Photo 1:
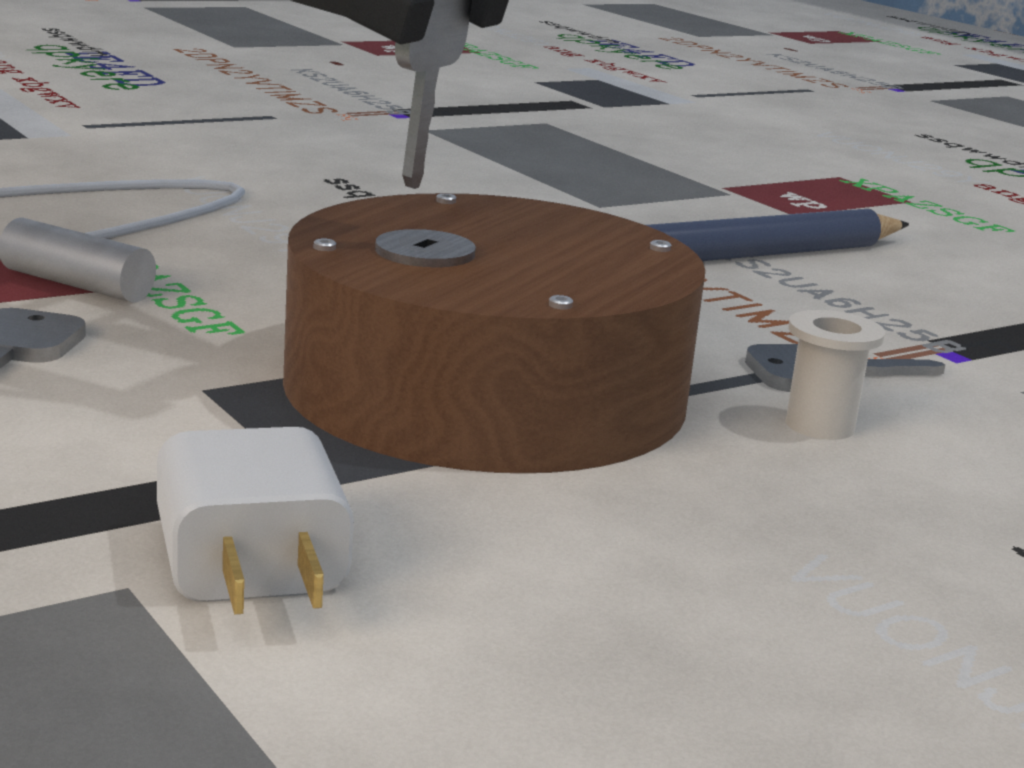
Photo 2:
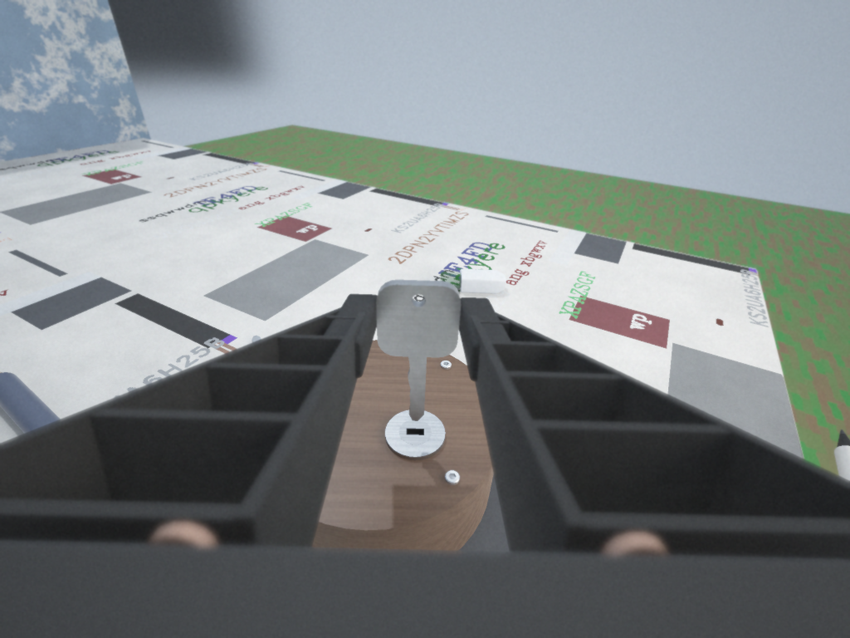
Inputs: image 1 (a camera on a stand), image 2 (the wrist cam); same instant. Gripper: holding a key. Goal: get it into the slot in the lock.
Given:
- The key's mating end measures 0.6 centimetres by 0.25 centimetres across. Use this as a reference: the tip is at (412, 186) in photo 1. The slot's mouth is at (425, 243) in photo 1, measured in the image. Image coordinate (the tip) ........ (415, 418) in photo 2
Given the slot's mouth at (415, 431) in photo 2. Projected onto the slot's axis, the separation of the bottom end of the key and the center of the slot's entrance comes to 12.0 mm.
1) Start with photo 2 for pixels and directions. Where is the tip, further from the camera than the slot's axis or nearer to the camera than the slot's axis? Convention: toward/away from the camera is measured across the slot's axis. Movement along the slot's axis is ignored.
nearer

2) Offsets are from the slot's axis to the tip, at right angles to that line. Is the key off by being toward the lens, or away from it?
Toward the lens, 4 mm.

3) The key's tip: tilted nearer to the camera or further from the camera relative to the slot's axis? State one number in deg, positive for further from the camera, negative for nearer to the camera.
-5

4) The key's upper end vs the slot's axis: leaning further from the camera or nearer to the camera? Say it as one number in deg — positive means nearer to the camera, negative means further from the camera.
-5

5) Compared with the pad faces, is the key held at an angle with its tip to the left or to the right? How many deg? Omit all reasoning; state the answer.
0°
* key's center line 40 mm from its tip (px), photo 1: (436, 5)
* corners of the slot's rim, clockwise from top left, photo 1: (412, 245), (427, 239), (439, 241), (424, 248)
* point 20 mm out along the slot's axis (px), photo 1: (431, 155)
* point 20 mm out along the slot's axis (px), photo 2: (416, 392)
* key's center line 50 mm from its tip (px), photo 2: (419, 287)
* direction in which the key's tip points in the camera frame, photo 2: [-0.03, 0.87, 0.49]
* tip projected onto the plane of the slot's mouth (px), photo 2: (414, 441)
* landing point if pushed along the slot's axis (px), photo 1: (408, 239)

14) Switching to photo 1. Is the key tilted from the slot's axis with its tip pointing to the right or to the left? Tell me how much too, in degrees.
left, 4°

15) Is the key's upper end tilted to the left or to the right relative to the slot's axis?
right
